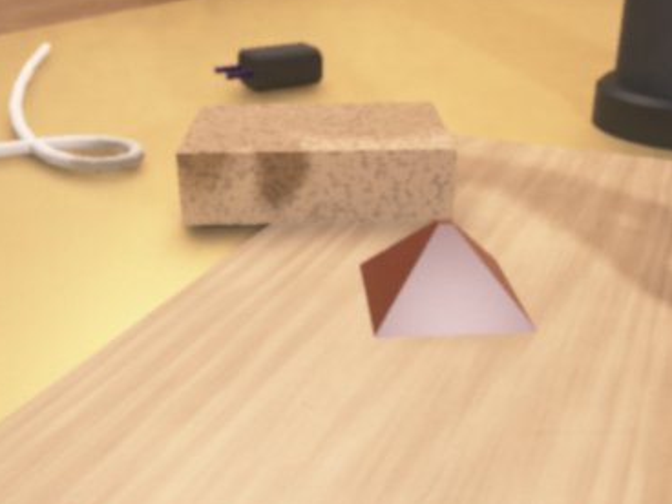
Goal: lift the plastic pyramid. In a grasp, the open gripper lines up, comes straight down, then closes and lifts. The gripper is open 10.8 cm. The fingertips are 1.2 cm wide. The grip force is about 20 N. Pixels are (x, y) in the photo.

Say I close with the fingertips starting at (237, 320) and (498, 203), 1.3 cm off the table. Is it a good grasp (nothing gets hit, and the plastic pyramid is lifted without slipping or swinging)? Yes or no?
No
